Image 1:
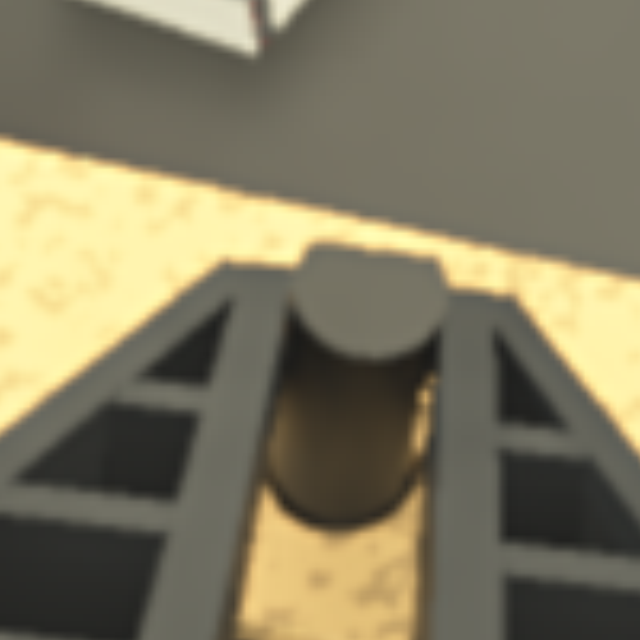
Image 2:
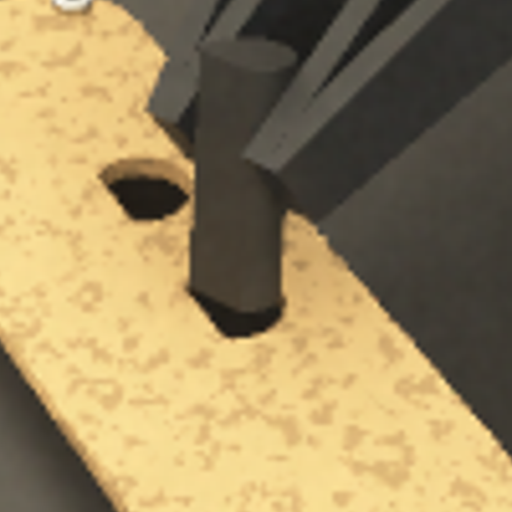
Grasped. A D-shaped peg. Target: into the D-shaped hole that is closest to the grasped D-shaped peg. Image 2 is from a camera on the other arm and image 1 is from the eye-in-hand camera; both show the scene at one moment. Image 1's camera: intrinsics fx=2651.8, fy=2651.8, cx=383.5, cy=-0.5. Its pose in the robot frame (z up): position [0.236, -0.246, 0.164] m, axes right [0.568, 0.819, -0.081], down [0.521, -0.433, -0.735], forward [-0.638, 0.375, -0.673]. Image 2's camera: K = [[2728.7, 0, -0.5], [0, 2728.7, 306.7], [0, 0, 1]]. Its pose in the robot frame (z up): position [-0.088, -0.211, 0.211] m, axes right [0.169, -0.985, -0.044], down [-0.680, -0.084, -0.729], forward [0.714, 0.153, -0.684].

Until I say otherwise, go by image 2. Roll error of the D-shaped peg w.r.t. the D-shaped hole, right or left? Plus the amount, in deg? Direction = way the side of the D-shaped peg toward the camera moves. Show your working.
Across its bottom, its midline runs from (201, 276) to (265, 308)
Matched to the D-shaped hole, that would run from (210, 273) to (256, 311)
So it's rolled about 14° right
So: right, 14 degrees

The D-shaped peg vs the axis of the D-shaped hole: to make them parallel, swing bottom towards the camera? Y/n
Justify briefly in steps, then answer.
Bottom at (233, 292)
20 mm back along its center line: (243, 120)
If it were straight, that would be at (236, 149)
The difference has a component of 36.2 px away from the camera
At about 6.15 px/mm, that's 36.2 / 6.15 = 5.9 mm
Its back end leans asin(5.9 / 20) = 17° that way, so its bottom points towards the camera
So: no

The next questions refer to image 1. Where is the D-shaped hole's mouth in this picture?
(343, 469)

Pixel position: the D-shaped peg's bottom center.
(340, 456)

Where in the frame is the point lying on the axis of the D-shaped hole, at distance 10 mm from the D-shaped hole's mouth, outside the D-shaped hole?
(330, 382)

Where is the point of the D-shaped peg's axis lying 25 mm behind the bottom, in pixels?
(368, 301)

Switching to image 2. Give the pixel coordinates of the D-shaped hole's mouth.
(232, 302)

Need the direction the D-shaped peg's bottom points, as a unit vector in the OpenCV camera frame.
[-0.02, 0.90, 0.44]

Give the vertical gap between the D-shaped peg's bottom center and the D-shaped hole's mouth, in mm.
1.6 mm

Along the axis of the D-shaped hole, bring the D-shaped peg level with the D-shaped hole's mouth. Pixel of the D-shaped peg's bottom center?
(233, 302)

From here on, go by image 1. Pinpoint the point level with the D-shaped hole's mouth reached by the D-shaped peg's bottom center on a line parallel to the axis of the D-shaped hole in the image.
(342, 469)

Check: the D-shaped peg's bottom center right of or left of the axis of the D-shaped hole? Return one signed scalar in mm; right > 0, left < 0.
0.0

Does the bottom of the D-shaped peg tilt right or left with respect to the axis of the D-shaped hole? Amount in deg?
left, 7 degrees

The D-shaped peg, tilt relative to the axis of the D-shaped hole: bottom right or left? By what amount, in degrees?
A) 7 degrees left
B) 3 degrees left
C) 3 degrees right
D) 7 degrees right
A
